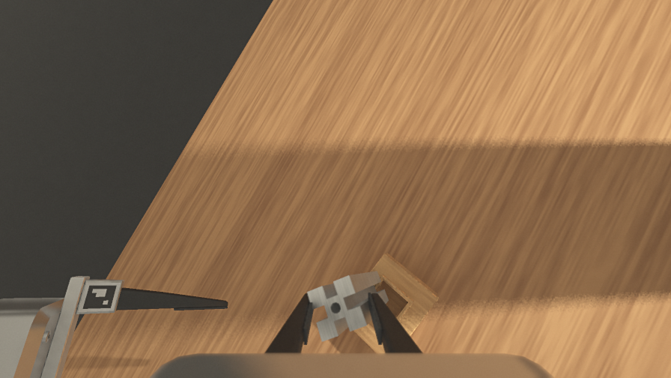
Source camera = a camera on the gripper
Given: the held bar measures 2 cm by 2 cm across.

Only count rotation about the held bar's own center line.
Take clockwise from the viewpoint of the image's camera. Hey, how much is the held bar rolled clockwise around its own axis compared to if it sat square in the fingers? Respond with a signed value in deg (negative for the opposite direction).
-21
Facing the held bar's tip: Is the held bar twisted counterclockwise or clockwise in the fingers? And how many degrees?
21 degrees clockwise
